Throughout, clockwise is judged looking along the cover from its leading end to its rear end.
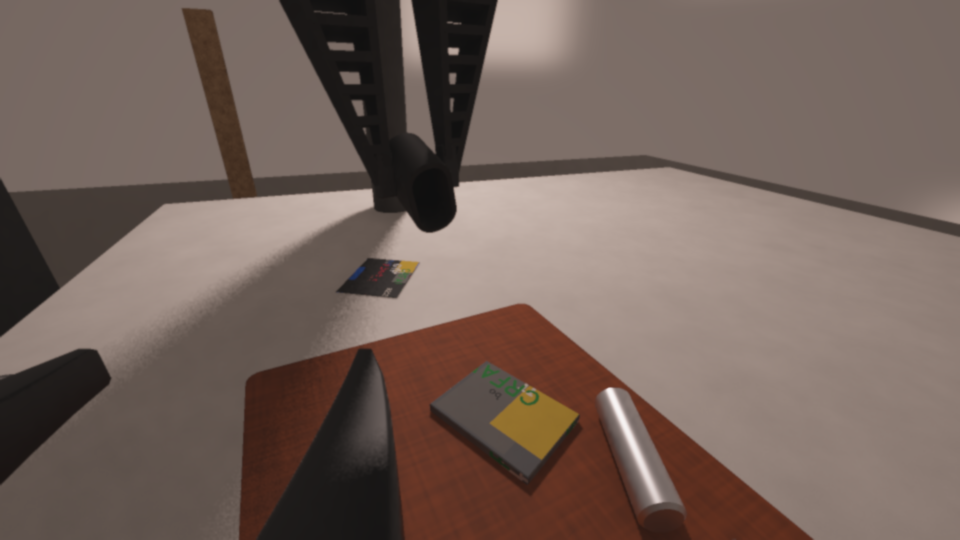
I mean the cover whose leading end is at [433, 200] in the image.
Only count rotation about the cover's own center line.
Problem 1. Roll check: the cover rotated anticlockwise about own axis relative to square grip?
Yes
